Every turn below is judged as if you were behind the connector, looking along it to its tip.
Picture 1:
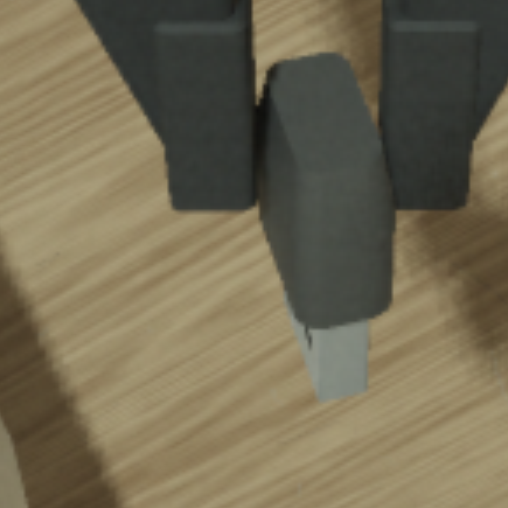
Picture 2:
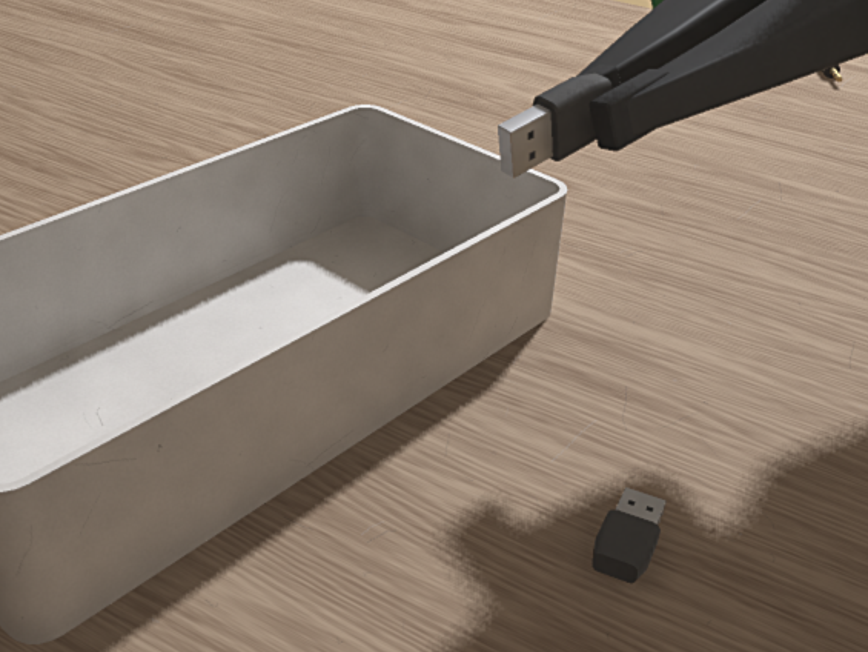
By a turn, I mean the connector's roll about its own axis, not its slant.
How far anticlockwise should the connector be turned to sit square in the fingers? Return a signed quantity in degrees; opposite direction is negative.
-15
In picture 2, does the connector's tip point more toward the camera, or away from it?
Toward
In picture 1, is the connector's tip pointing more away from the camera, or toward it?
Away
